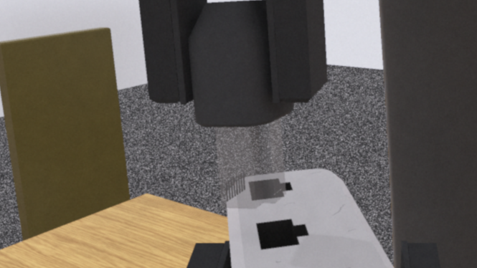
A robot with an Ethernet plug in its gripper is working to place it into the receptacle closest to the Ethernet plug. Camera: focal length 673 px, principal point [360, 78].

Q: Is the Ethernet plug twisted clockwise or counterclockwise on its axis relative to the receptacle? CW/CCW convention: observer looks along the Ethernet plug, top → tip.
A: Clockwise
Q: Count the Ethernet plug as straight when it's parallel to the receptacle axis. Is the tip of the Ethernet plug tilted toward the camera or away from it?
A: toward
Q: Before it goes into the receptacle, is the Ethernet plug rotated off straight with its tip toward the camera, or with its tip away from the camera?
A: It's rotated with its tip toward the camera.
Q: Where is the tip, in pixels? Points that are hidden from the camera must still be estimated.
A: [252, 198]
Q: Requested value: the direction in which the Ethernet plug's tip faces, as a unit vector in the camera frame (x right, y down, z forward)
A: [0.06, 0.99, 0.12]
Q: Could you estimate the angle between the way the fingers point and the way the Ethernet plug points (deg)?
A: 5
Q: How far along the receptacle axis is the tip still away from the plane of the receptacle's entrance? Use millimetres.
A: 7 mm
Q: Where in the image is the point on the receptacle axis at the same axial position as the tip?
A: [274, 196]
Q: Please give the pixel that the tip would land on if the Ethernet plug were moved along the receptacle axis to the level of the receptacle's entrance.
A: [255, 236]
